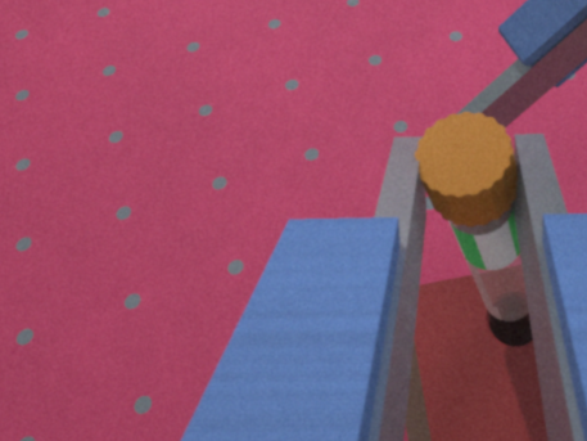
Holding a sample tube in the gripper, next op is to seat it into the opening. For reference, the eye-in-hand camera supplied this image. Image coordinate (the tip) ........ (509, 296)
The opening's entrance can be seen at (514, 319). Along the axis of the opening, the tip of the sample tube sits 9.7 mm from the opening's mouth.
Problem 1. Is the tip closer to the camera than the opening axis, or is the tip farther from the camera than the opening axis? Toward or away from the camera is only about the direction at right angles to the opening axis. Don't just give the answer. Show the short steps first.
Tip at (509, 296), opening at (514, 319)
Gap along the axis ≈ 9.7 mm
Pushed straight in, it lands at (508, 307)
Its miss has a component of 10.7 px farther from the camera
Scale that way ≈ 3.29 px/mm
Offset = 10.7 / 3.29 = 3.3 mm
So: farther
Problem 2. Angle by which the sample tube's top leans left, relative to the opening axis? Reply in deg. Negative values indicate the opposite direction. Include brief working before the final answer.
Tip at (509, 296)
50 mm back along its center line: (484, 220)
If it were straight, that would be at (518, 219)
The difference has a component of 33.6 px left
At about 4.54 px/mm, that's 33.6 / 4.54 = 7.4 mm
Its top leans asin(7.4 / 50) = 9° that way, so its tip points right
So: 9
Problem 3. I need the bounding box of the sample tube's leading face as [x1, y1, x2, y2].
[486, 274, 533, 319]
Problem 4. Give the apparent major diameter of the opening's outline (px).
53 px
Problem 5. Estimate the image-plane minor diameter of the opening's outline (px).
50 px
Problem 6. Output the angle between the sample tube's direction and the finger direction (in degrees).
56°
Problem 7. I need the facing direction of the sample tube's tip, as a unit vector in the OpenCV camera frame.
[0.19, 0.52, 0.83]
